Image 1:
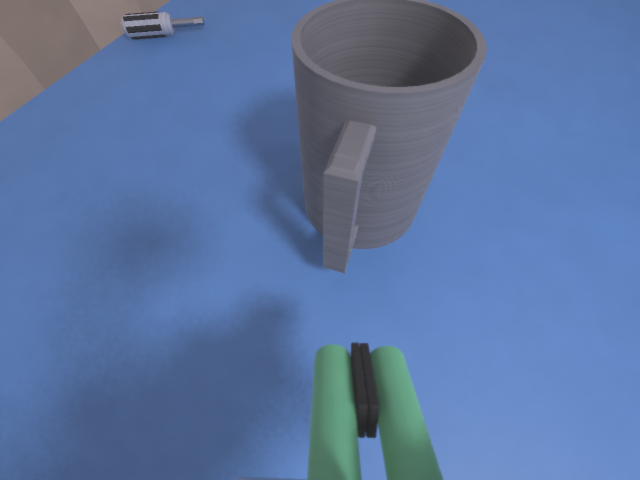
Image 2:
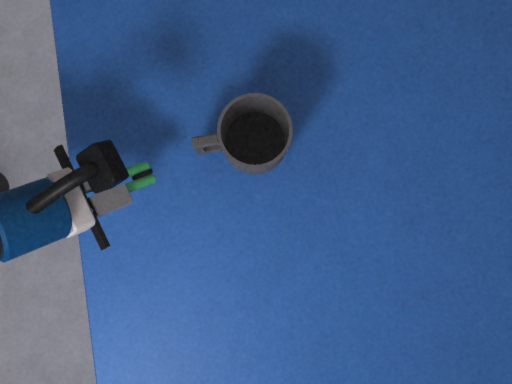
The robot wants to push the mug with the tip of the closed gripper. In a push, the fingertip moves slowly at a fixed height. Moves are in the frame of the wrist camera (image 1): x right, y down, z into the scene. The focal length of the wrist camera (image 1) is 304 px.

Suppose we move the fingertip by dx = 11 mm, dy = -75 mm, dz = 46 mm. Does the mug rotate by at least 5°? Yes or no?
No

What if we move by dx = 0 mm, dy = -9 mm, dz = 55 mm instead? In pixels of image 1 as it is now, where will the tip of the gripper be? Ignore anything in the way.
[343, 291]

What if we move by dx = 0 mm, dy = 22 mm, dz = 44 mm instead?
[345, 368]

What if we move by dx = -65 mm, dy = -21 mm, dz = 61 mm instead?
[209, 264]

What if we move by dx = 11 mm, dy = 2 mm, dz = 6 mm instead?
[391, 355]

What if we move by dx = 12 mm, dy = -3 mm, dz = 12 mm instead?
[389, 334]

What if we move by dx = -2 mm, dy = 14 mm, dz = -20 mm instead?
[360, 452]

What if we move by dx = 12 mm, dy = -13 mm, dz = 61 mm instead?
[368, 282]
